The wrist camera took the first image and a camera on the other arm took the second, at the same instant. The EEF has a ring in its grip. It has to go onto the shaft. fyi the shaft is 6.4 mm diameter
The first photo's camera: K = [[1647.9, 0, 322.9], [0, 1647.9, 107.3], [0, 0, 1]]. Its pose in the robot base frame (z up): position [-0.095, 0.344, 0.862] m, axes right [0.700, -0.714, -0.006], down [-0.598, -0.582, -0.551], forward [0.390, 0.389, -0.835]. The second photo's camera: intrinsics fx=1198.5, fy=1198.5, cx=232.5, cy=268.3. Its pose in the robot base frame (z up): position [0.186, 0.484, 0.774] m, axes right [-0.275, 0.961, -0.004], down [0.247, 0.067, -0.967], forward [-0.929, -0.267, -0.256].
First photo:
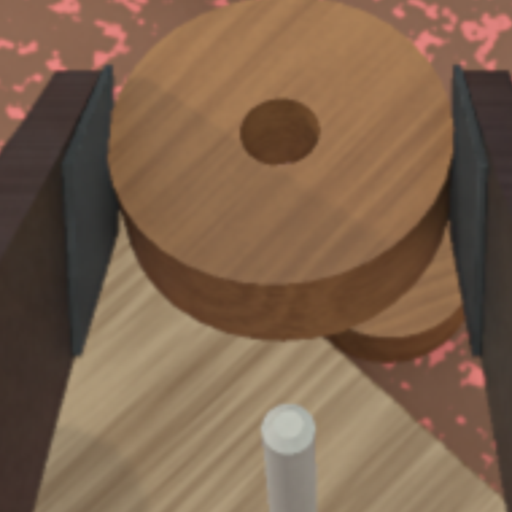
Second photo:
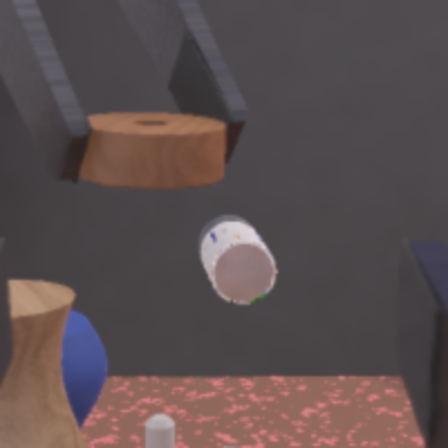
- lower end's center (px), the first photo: [287, 195]
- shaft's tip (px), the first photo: [288, 424]
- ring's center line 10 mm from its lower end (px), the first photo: [280, 135]
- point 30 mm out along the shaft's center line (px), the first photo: [281, 311]
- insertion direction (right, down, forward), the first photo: [0.01, 0.55, 0.83]
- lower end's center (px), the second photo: [150, 174]
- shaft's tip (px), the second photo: [159, 417]
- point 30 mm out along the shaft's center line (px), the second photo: [157, 284]
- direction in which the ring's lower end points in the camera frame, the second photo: [-0.04, 0.97, 0.26]
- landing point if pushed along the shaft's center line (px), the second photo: [155, 418]
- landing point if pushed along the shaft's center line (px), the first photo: [297, 422]
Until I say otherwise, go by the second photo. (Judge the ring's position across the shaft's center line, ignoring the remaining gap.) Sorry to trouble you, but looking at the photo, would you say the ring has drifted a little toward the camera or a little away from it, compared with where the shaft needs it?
toward
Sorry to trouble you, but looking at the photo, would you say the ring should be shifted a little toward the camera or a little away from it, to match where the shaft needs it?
away
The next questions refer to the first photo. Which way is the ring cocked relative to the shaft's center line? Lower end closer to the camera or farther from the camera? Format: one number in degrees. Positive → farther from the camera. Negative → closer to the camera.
-1
